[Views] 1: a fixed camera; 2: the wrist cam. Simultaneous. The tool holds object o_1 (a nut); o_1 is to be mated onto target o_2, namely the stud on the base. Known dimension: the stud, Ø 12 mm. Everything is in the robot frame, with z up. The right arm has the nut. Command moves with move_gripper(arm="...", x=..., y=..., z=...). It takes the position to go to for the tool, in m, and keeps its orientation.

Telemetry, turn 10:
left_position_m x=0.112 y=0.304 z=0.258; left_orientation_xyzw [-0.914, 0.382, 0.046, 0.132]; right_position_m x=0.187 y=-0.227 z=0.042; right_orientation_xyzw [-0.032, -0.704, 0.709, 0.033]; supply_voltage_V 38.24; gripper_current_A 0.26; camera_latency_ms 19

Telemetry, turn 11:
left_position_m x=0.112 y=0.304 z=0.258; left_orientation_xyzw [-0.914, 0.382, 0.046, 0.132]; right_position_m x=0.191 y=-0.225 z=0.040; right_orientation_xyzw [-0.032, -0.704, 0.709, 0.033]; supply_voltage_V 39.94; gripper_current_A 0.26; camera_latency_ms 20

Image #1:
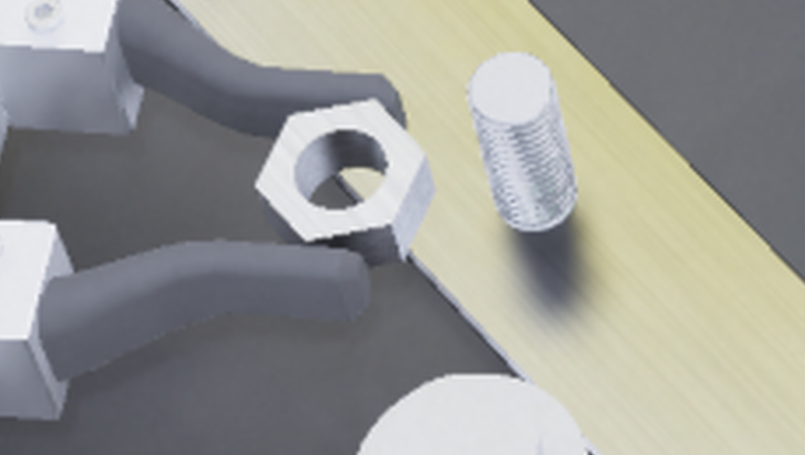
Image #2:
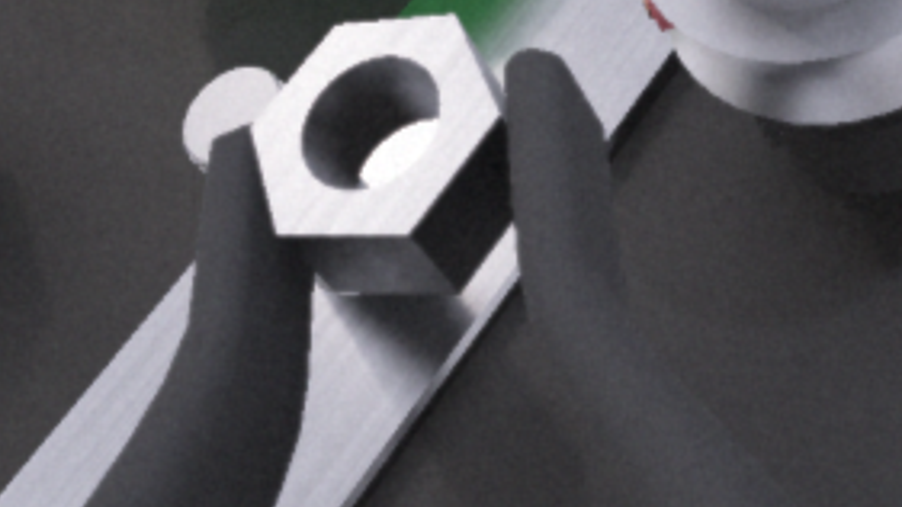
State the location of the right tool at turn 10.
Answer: x=0.187 y=-0.227 z=0.042

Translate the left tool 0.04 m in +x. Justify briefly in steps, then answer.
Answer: Now at x=0.112 y=0.304 z=0.258
Move by x=0.040 y=0.000 z=0.000
x: 0.112 + 0.040 = 0.152
y: 0.304 + 0.000 = 0.304
z: 0.258 + 0.000 = 0.258
Answer: move_gripper(arm="left", x=0.152, y=0.304, z=0.258)

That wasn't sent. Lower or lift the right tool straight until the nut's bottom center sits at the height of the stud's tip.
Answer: move_gripper(arm="right", x=0.191, y=-0.225, z=0.036)
